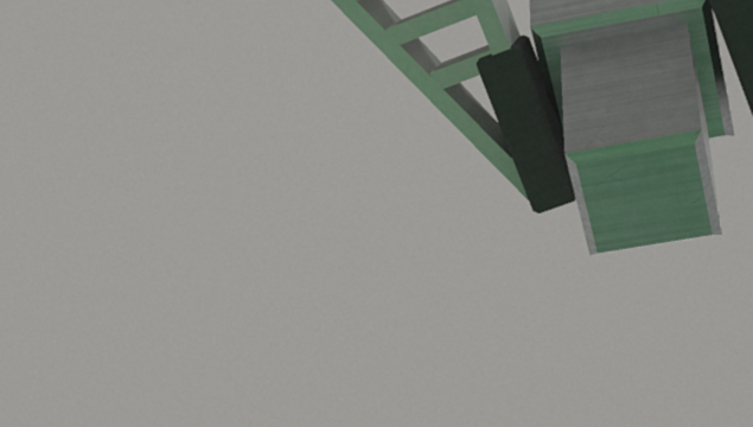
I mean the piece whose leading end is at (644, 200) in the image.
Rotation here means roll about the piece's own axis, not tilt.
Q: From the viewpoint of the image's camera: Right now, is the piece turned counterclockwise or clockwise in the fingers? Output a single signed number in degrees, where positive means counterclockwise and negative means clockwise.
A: -10
